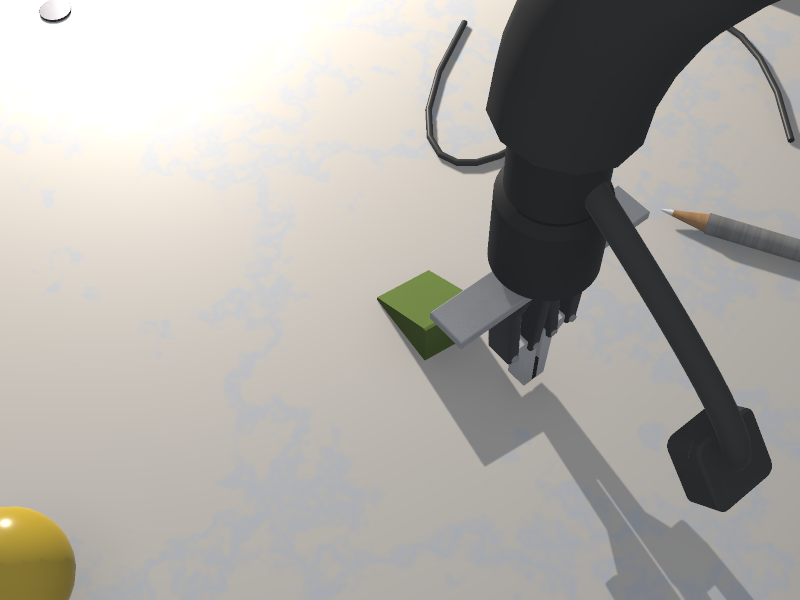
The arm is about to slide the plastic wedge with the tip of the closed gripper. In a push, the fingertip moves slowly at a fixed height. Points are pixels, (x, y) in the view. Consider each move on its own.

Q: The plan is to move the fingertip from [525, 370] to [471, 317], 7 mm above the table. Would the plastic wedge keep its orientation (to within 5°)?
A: No

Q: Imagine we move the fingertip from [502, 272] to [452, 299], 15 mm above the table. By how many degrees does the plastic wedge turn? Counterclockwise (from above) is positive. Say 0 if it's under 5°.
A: 0

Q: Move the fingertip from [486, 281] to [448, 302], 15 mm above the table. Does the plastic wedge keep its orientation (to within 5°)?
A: Yes

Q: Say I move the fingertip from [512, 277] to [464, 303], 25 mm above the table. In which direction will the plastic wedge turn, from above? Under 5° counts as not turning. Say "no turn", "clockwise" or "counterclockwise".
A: clockwise

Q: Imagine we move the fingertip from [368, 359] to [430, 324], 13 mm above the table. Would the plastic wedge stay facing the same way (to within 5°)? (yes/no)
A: no

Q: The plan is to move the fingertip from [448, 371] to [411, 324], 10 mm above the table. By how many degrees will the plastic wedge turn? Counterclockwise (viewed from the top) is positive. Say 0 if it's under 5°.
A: -30
